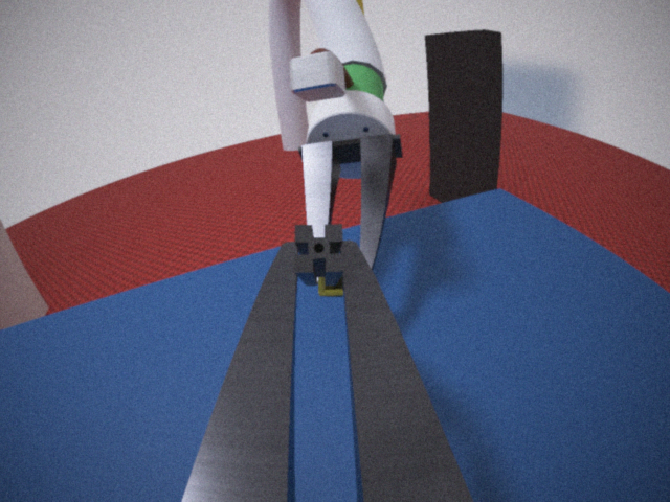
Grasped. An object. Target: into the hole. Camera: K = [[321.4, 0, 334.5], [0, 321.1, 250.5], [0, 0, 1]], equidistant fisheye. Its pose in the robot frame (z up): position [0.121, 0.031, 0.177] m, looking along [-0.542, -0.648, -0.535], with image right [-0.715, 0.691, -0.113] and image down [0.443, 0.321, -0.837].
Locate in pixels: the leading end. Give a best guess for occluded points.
(320, 270)
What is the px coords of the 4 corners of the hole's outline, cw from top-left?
(323, 264), (348, 262), (349, 288), (324, 289)
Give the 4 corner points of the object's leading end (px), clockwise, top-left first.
(305, 256), (335, 255), (335, 285), (306, 285)
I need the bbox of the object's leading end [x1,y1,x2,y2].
[305, 255, 335, 285]
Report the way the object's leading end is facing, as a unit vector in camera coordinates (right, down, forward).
[-0.03, 0.17, 0.98]
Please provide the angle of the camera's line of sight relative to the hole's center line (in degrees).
15°
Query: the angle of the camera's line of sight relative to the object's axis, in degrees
6°
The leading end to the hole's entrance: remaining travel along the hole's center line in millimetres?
Can't tell exactly when looking along the axis: probably 16 to 36 mm. A side view would help.
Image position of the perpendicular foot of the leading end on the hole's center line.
(320, 270)
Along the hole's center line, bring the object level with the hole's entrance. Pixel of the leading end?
(336, 276)
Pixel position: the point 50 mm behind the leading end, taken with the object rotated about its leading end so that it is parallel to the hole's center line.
(280, 256)
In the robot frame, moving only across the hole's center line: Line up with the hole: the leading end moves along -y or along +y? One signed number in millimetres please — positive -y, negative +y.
0
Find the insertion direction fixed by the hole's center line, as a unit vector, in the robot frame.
[-0.62, -0.40, -0.67]
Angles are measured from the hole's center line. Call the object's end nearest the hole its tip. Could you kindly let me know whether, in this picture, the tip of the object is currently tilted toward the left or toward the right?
The tip is tilted toward the left.
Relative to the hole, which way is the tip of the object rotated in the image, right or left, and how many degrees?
Left, 16 degrees
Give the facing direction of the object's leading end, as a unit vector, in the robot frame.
[-0.43, -0.61, -0.67]
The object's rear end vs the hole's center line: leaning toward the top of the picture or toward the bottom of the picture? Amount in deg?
0°
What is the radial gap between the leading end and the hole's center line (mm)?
0 mm
